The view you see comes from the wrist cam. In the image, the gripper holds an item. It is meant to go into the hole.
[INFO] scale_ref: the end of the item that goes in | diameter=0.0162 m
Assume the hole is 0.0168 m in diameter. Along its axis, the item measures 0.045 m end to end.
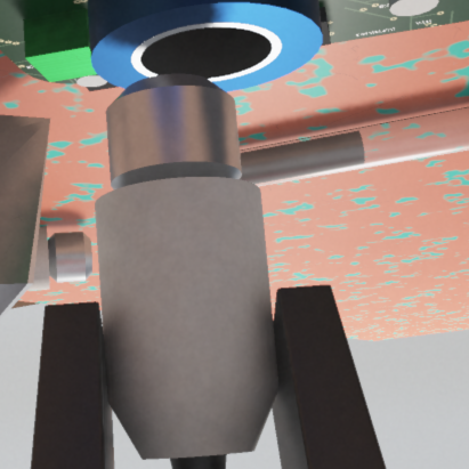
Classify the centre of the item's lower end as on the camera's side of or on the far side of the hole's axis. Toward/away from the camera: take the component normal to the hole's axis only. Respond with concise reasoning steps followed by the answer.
Leading end at (168, 90), hole at (206, 54)
Gap along the axis ≈ 5.0 mm
Pushed straight in, it lands at (165, 52)
Its miss has a component of 5.9 px towards the camera
Scale that way ≈ 3.08 px/mm
Offset = 5.9 / 3.08 = 1.9 mm
Answer: Camera's side
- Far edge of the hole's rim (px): (206, 78)
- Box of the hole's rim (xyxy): [140, 26, 272, 79]
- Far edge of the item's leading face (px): (171, 105)
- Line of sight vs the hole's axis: 68°
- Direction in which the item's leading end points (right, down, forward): [-0.07, -0.98, 0.16]
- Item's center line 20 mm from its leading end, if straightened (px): (181, 247)
